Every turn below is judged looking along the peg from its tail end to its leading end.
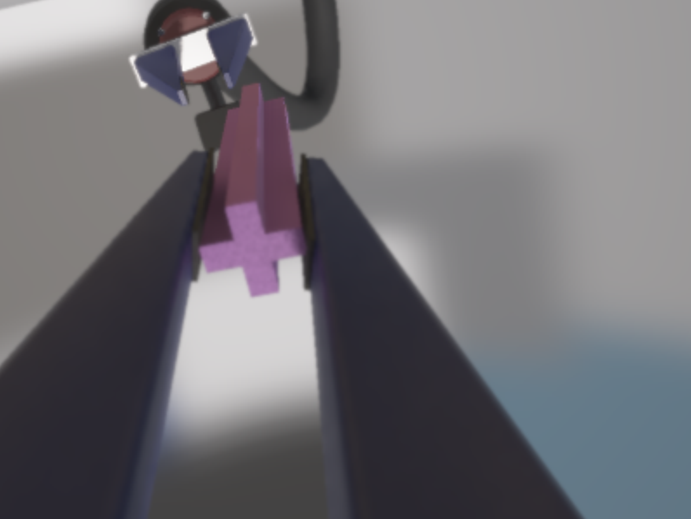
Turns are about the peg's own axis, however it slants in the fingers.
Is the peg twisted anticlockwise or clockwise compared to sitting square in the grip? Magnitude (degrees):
Anticlockwise, 16°

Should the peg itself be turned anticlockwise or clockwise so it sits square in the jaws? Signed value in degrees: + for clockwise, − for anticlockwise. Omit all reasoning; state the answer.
16

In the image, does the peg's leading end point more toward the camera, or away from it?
Away
